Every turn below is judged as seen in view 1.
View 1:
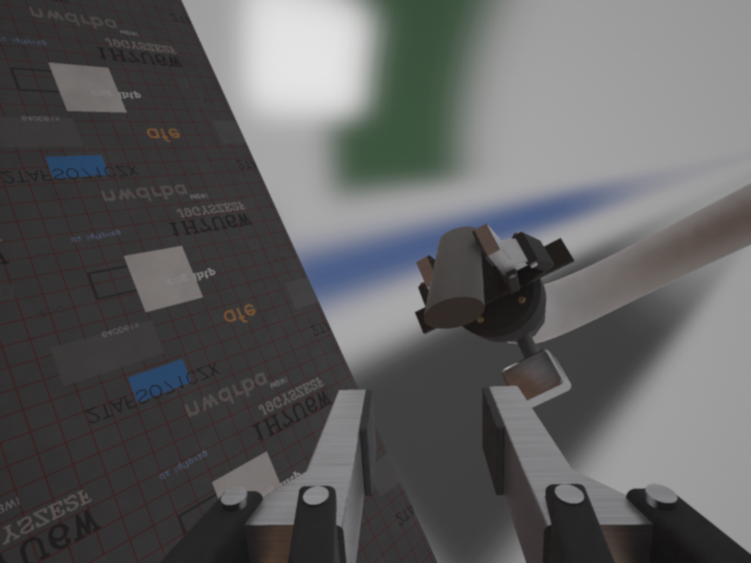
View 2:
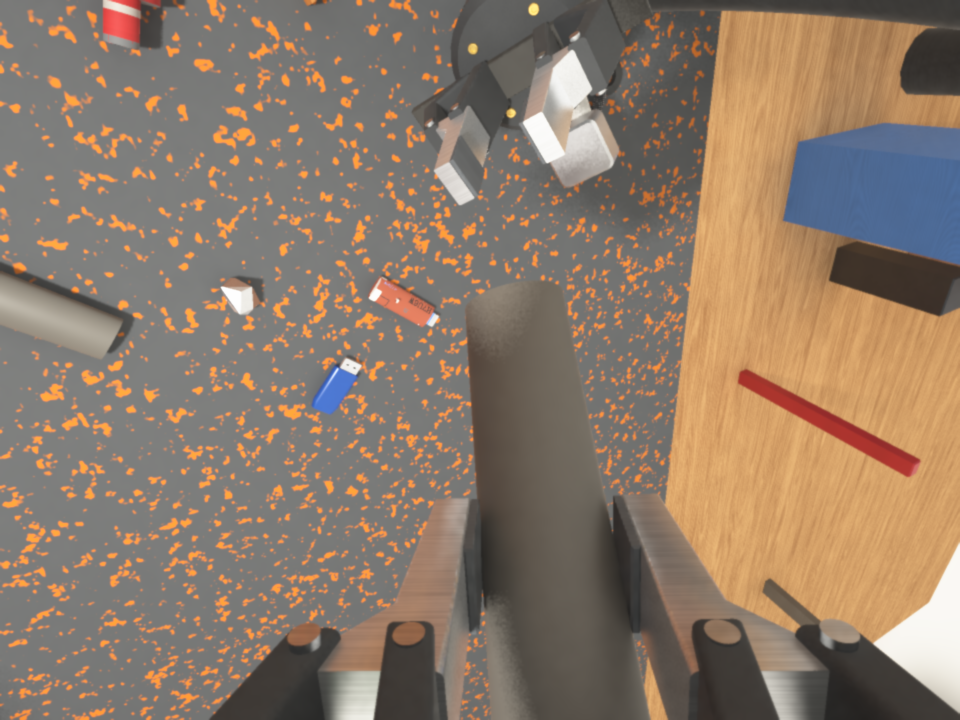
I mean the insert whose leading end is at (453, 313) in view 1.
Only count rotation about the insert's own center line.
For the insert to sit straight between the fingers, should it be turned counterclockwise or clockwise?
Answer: counterclockwise
